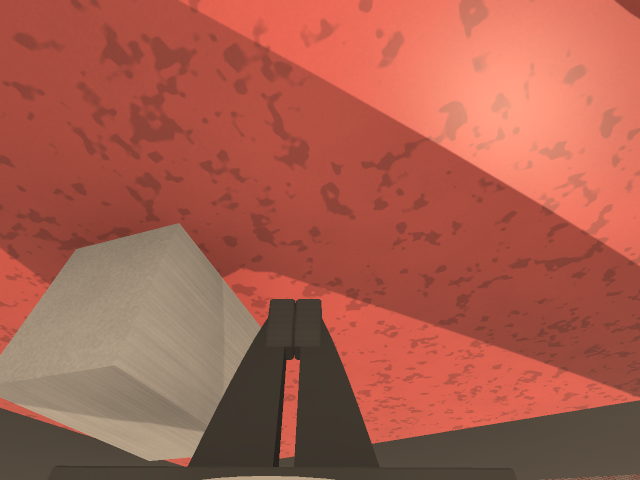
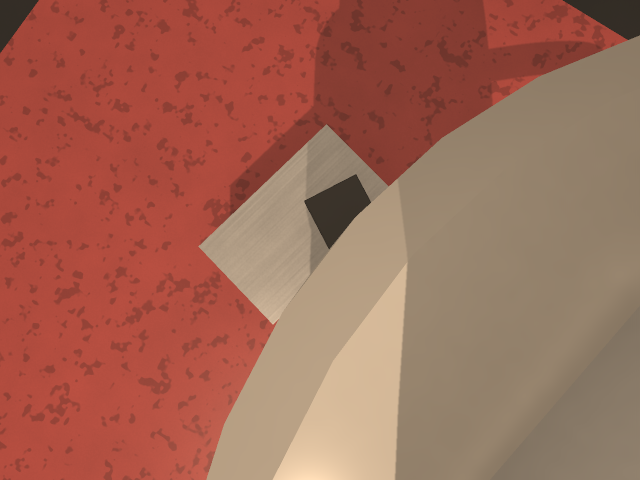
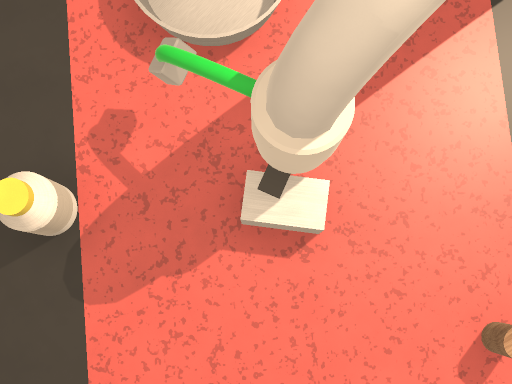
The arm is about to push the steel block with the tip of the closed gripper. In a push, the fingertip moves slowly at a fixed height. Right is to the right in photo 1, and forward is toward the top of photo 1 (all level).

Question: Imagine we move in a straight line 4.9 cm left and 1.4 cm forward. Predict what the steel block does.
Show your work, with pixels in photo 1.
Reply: The push goes from [296, 306] to [148, 281].
In photo 1, it goes mostly left.
The center of mass is at [162, 351]. Projected to the push's height, it's at [171, 328].
The push's line passes above the center of mass.
Pushing left, above the center of mass, turns it counterclockwise.
Answer: It slides, and turns counterclockwise by about 35° (seen from above).
